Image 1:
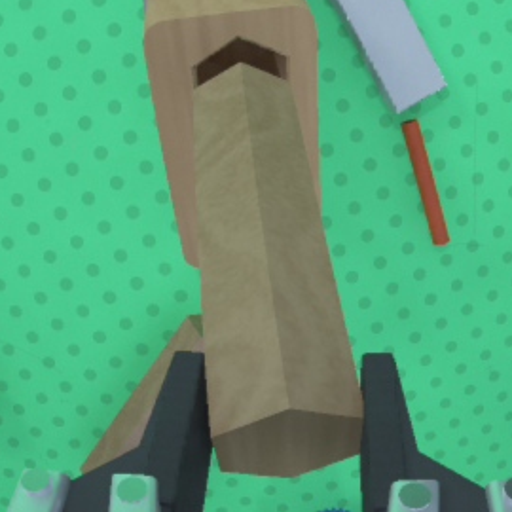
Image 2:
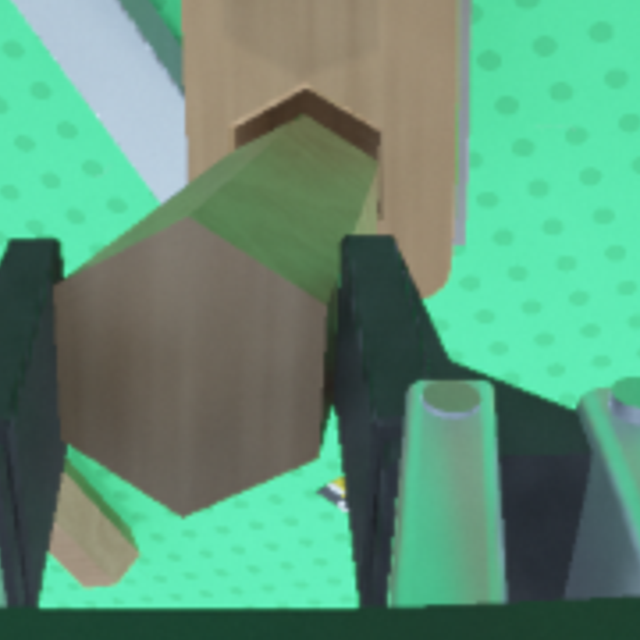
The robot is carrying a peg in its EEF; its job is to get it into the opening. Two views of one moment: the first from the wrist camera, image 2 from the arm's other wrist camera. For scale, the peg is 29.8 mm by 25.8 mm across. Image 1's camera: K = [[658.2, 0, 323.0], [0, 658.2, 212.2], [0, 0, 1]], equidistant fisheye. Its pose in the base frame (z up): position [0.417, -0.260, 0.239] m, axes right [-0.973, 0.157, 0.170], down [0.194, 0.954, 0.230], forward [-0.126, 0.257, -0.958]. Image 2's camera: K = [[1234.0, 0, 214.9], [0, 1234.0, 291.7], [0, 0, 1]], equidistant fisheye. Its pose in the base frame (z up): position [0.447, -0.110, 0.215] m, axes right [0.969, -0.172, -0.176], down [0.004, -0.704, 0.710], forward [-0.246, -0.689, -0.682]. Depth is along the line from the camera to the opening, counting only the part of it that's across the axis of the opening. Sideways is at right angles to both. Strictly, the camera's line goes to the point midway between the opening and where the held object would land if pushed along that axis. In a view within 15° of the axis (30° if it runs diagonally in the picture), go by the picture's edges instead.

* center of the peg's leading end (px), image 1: [242, 108]
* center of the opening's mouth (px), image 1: [242, 86]
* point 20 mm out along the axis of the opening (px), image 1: [250, 121]
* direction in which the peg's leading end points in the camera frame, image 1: [-0.17, -0.71, 0.69]
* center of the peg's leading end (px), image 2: [301, 202]
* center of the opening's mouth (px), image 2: [305, 171]
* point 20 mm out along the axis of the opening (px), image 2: [288, 200]
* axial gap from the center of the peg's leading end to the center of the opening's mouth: 15.2 mm
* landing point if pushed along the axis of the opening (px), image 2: [313, 180]
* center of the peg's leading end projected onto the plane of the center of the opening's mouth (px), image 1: [237, 82]
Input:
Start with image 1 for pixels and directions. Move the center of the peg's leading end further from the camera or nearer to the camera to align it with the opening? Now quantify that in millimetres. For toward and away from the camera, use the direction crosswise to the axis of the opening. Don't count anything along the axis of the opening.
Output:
further, 1.6 mm
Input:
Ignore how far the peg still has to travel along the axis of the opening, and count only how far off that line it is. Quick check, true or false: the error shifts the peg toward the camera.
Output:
True
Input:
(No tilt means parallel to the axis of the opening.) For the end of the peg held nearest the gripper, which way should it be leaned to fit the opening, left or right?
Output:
right
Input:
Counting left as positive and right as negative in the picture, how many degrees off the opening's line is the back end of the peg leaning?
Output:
2°
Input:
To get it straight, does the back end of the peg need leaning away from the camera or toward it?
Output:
Toward the camera
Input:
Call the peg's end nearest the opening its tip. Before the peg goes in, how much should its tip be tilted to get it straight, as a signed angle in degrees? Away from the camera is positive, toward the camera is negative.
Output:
+6°
